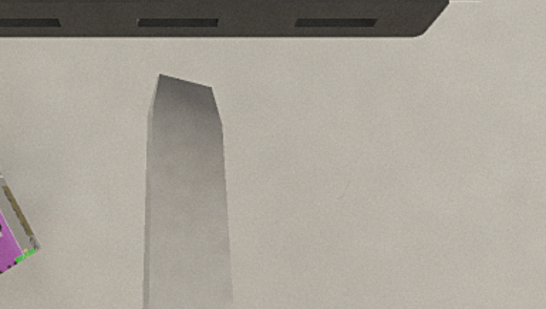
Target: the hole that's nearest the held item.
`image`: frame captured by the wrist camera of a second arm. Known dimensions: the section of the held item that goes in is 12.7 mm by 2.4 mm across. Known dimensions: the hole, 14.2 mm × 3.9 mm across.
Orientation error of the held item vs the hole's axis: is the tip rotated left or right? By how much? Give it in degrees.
Left, 1°
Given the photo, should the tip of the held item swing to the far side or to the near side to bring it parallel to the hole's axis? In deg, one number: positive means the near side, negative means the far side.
20
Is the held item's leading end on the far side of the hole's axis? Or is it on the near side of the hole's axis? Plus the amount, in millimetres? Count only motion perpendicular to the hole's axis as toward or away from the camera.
Far side, 4 mm
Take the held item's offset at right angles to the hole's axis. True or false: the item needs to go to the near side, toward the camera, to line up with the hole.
True
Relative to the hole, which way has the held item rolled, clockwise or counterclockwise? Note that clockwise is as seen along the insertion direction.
Clockwise
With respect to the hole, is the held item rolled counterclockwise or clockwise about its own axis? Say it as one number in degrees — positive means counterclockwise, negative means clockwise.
-23
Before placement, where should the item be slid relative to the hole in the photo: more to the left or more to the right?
It should be slid more to the left.
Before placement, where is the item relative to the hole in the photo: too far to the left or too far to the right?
It's too far to the right.
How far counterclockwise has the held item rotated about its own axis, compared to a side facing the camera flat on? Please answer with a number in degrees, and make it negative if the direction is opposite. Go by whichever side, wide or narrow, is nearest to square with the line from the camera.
-24
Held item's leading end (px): [184, 82]
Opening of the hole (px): [177, 23]
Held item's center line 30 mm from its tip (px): [187, 244]
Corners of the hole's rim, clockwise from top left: [136, 18], [218, 18], [217, 27], [138, 27]
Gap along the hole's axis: 10 mm
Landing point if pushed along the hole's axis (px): [184, 30]
